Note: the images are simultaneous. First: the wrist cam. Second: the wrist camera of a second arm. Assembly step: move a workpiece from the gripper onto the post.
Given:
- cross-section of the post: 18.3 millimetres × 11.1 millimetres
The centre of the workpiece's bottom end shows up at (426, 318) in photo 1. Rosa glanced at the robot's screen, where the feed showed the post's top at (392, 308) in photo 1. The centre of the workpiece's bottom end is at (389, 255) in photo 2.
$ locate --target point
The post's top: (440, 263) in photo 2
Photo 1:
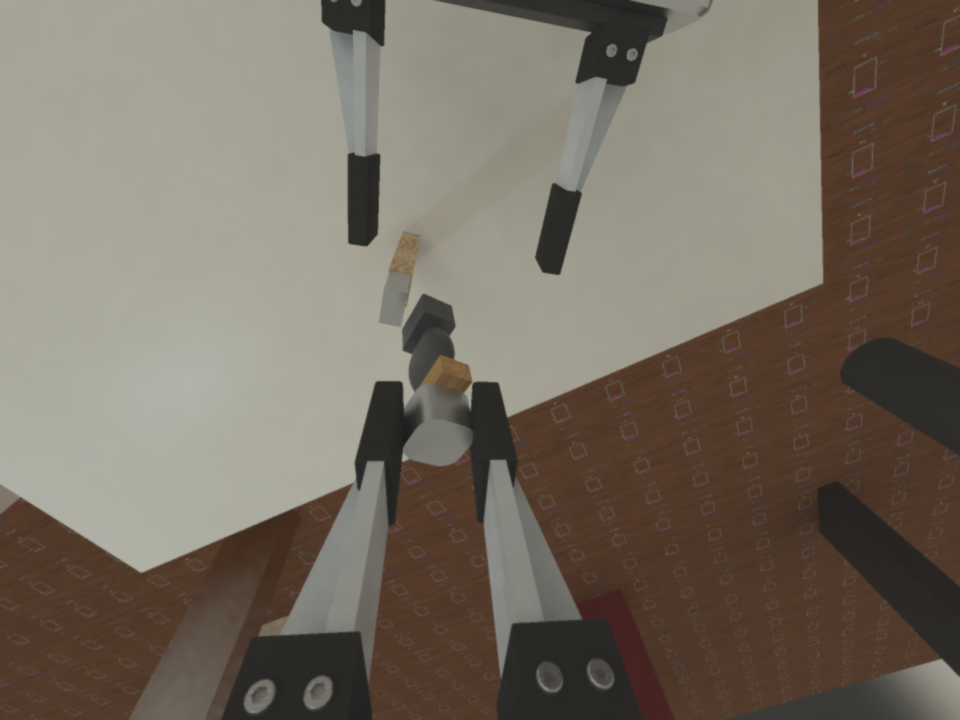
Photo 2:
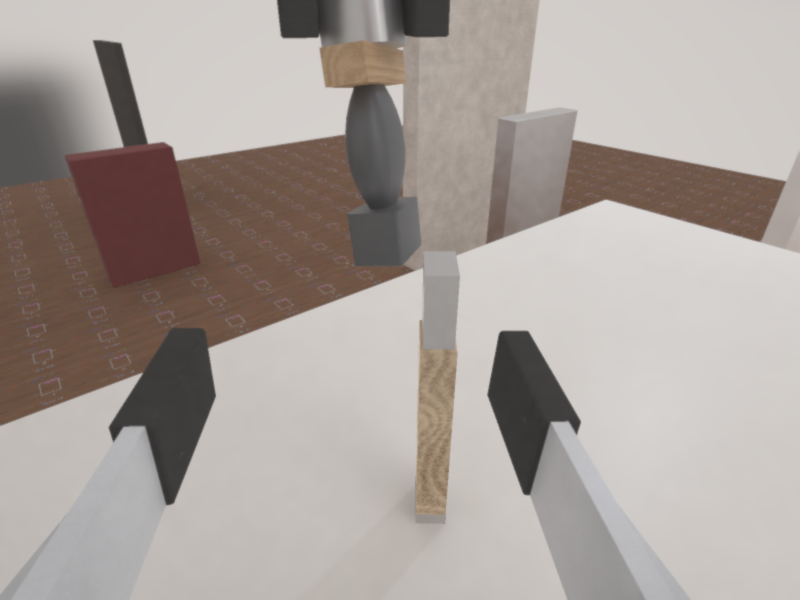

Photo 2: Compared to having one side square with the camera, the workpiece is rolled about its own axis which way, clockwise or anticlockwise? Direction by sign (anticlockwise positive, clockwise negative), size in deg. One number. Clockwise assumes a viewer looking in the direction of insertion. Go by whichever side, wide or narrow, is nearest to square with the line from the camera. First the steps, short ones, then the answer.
Across its leading end, its midline runs from (367, 255) to (413, 254)
Square to the camera, that would run from (365, 258) to (414, 252)
So it's rolled about 21° clockwise
Answer: -21
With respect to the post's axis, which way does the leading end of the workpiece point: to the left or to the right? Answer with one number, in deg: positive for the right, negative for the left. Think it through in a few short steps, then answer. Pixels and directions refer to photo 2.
Leading end at (389, 255)
50 mm back along its center line: (369, 90)
If it were straight, that would be at (387, 90)
The difference has a component of 19.5 px to the left
At about 3.53 px/mm, that's 19.5 / 3.53 = 5.5 mm
Its back end leans asin(5.5 / 50) = 6° that way, so its leading end points to the right
Answer: 6
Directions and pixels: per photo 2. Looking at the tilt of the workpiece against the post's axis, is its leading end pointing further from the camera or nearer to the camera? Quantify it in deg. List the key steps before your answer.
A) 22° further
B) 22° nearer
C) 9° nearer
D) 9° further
If it were straight, the workpiece would be seen about 65° from end-on
It's seen about 74° from end-on
Its back end leans 74 - 65 = 9° further from the camera, so its leading end points nearer to the camera
Answer: C
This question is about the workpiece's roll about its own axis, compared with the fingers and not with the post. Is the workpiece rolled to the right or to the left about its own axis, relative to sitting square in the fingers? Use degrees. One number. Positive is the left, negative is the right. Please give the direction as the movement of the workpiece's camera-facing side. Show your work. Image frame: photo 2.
Across its leading end, its midline runs from (367, 255) to (413, 254)
Square in the fingers, that would run from (365, 258) to (413, 251)
So it's rolled about 27° to the left
Answer: 27
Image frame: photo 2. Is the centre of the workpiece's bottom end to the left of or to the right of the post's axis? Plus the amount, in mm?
Left, 16.9 mm
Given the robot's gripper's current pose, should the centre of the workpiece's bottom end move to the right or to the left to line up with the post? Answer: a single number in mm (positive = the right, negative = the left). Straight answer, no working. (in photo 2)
16.9
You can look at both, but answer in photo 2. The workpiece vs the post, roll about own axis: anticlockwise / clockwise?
Clockwise
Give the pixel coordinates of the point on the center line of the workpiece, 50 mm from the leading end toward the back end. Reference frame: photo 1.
(433, 388)
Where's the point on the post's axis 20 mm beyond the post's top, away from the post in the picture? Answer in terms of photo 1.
(388, 325)
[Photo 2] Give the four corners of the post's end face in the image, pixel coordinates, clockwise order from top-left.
(423, 251), (455, 251), (460, 276), (424, 275)
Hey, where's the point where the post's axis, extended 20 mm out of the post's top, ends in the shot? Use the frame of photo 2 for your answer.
(443, 204)
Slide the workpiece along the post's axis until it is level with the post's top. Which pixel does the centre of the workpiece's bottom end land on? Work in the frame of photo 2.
(389, 261)
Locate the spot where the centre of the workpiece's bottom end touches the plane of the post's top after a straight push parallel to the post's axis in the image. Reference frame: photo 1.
(427, 316)
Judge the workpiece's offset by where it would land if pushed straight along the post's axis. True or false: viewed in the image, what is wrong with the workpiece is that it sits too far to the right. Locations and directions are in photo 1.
True
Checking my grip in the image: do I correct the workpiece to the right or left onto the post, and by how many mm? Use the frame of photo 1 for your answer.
Left, 16.9 mm
